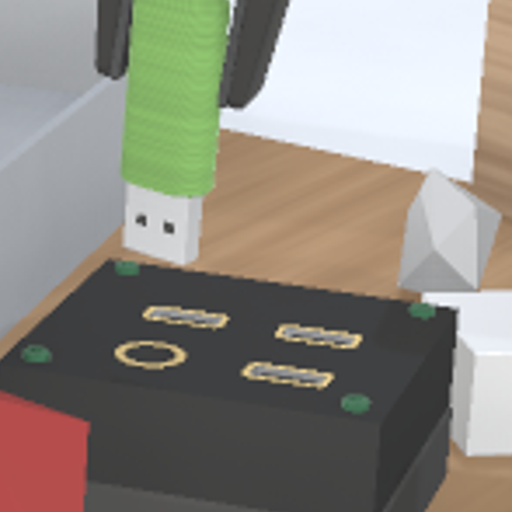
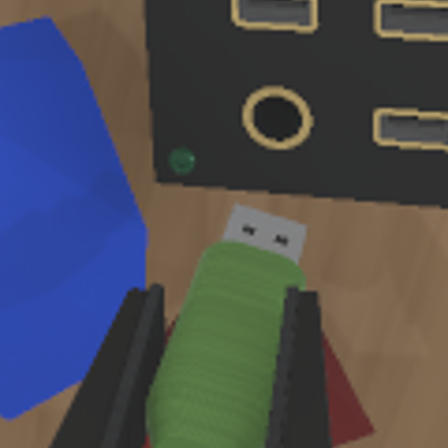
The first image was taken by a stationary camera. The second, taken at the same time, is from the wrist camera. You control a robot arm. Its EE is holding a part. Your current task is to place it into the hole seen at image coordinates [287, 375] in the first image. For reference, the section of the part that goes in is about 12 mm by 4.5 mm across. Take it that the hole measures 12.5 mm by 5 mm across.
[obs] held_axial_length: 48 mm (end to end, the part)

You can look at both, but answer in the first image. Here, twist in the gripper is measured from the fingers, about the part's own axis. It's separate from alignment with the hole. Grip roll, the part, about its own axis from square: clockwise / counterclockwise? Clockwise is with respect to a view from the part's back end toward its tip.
clockwise
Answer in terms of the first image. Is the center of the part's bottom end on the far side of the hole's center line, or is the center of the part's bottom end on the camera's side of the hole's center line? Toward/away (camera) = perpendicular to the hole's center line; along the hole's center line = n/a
camera's side
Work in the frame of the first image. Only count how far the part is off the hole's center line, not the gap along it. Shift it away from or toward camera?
Away
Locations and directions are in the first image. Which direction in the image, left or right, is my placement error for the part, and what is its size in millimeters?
Left, 22.2 mm
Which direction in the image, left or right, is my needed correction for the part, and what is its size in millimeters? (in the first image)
Right, 22.2 mm
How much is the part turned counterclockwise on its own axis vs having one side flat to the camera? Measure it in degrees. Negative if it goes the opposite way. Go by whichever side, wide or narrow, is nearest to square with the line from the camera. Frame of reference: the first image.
-32
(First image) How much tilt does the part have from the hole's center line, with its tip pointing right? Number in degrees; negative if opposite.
-2
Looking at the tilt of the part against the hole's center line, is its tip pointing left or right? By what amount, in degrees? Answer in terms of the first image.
2 degrees left
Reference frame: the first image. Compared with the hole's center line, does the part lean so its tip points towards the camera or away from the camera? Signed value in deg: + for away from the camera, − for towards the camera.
1
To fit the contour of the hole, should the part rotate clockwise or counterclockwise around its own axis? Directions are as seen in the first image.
counterclockwise
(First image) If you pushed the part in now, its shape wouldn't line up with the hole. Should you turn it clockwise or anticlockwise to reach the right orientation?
Turn it anticlockwise.
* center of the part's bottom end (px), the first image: (159, 253)
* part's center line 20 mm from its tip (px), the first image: (170, 136)
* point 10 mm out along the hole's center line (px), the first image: (291, 318)
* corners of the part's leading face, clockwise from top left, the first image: (121, 247), (137, 241), (198, 259), (182, 266)
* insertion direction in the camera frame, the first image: [-0.04, 0.91, 0.42]
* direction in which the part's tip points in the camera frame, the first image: [-0.07, 0.89, 0.44]
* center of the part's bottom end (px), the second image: (268, 224)
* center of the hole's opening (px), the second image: (415, 129)
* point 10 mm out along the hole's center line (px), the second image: (409, 160)
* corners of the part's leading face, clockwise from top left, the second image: (235, 202), (308, 224), (300, 247), (228, 224)
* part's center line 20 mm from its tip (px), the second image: (242, 307)
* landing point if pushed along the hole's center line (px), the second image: (294, 157)
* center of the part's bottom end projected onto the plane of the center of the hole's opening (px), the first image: (154, 371)
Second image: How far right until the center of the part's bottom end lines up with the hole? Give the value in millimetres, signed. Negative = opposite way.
18.4
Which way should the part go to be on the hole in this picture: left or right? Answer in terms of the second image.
right
